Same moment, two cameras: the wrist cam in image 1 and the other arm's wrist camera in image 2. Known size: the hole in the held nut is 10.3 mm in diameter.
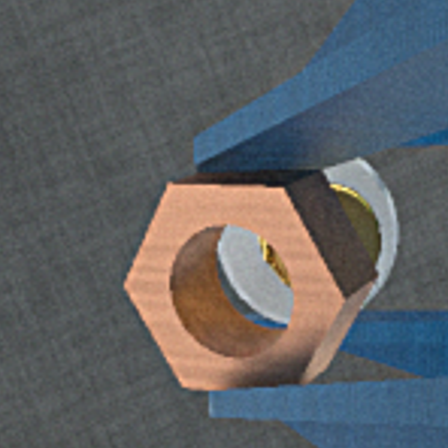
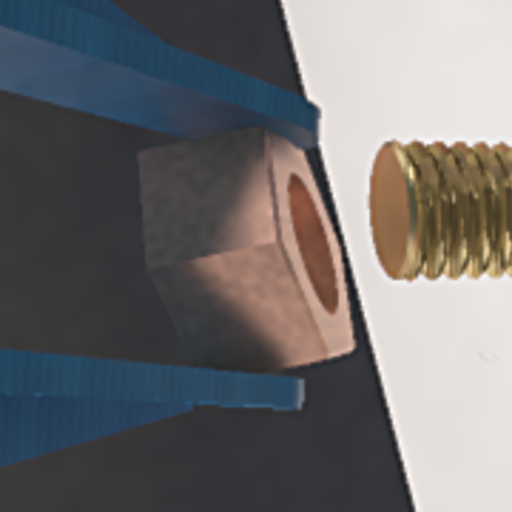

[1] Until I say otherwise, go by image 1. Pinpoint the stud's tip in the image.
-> (325,242)
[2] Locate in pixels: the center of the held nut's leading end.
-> (273,267)
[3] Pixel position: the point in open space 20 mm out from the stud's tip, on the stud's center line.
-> (354,253)
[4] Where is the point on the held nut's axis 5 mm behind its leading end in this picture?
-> (248,282)
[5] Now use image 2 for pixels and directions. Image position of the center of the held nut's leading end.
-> (314,244)
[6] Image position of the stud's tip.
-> (388,211)
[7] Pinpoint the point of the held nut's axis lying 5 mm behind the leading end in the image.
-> (244,260)
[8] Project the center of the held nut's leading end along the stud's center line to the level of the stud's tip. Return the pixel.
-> (370,243)
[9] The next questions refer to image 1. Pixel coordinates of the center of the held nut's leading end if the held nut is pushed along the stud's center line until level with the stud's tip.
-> (270,264)
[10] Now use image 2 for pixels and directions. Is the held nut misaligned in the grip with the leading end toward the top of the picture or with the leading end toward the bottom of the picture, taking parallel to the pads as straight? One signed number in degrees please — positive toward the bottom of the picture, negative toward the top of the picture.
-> -16.6
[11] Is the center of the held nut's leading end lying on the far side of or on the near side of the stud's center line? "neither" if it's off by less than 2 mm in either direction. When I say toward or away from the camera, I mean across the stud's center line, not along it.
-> far side
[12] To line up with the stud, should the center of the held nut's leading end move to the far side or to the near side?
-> near side
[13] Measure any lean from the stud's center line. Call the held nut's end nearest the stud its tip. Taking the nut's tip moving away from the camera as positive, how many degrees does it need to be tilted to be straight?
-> 25.5°
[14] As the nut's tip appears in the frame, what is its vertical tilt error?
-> Tip tilted up
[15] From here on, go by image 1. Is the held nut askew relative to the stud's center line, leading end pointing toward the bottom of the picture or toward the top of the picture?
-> up
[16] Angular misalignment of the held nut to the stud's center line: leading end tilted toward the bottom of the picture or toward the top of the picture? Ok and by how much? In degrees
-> up, 9.6°
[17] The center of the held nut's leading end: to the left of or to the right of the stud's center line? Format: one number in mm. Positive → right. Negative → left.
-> -4.7
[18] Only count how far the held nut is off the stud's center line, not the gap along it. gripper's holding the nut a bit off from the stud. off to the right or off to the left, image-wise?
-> to the left
